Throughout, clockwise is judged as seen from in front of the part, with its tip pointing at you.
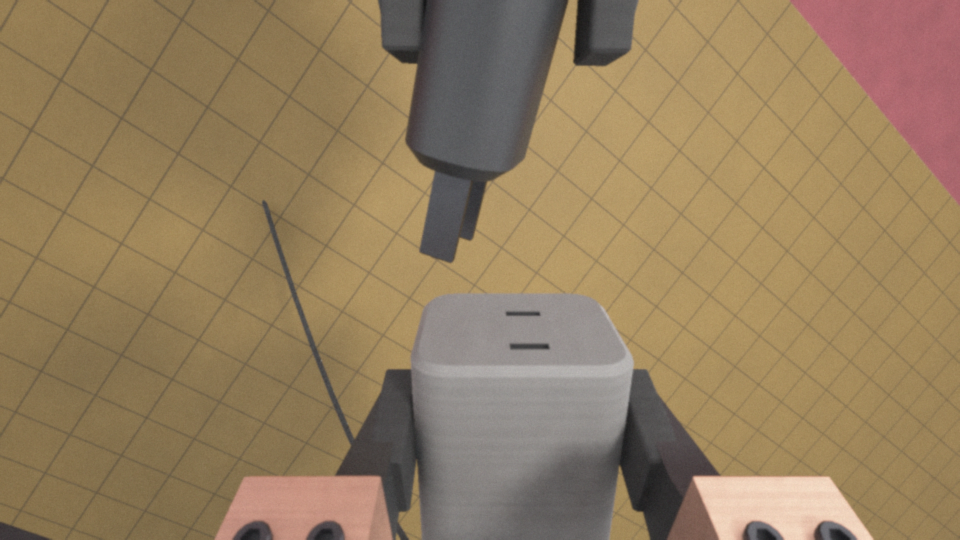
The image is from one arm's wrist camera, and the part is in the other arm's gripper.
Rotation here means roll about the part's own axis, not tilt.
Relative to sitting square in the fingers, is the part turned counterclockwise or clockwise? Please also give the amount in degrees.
Counterclockwise, 13 degrees
